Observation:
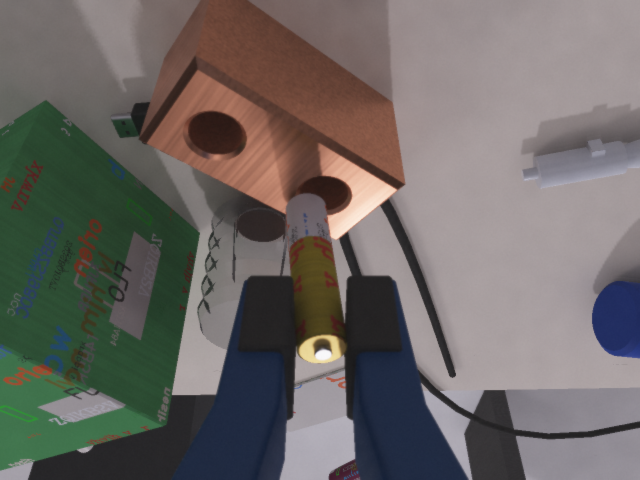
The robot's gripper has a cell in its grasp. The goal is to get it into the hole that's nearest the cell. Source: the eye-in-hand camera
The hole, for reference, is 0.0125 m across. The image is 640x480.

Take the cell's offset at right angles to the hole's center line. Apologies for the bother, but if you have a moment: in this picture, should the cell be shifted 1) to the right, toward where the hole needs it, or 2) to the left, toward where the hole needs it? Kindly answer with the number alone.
1

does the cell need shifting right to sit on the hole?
yes

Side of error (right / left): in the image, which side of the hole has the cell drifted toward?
Left

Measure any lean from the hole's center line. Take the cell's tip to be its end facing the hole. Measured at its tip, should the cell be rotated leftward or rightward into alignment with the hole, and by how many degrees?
Rightward, 5°

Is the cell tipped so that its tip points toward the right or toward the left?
Its tip points toward the left.

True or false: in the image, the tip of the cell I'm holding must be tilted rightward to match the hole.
True

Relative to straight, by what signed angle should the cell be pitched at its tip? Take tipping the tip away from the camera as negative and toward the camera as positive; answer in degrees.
+6°

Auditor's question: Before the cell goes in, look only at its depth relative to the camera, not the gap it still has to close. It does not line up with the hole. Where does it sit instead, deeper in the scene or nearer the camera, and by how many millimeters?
Deeper in the scene, 3 mm
